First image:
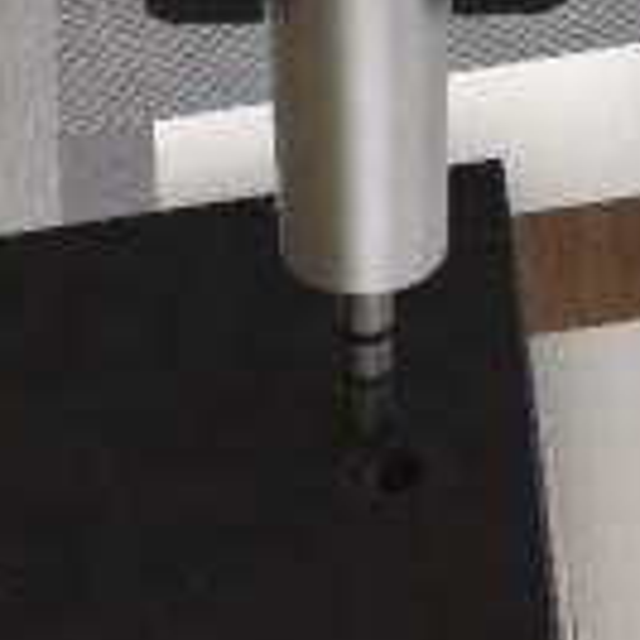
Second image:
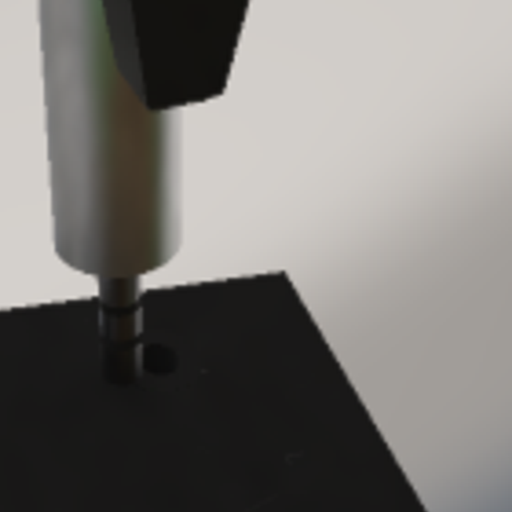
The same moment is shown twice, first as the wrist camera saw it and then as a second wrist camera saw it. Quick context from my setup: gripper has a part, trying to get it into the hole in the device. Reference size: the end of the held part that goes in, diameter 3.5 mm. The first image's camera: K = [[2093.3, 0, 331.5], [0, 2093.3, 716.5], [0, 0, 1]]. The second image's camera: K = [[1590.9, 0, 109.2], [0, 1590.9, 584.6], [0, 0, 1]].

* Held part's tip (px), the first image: [367, 425]
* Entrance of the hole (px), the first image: [396, 470]
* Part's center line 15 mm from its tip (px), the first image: [362, 232]
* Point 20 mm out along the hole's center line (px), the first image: [344, 234]
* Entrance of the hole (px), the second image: [158, 359]
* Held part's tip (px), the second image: [122, 377]
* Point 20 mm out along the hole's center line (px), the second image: [196, 175]
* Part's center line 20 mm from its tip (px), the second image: [115, 175]
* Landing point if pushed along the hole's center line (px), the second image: [121, 380]
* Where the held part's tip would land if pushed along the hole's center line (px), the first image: [368, 429]

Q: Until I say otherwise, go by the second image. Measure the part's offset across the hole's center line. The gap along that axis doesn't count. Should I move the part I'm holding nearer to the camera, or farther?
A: I should move it farther.

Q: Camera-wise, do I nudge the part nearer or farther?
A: farther

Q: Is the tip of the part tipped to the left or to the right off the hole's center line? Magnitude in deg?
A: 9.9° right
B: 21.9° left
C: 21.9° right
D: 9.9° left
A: A

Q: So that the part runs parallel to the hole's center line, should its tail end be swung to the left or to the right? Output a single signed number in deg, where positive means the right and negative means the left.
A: 9.9

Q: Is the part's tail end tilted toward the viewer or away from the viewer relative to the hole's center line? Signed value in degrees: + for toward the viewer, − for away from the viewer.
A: -4.3

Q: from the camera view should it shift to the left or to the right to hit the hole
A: to the right

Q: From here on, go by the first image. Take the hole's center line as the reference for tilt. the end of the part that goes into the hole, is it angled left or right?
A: left

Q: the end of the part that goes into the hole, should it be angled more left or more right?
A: right
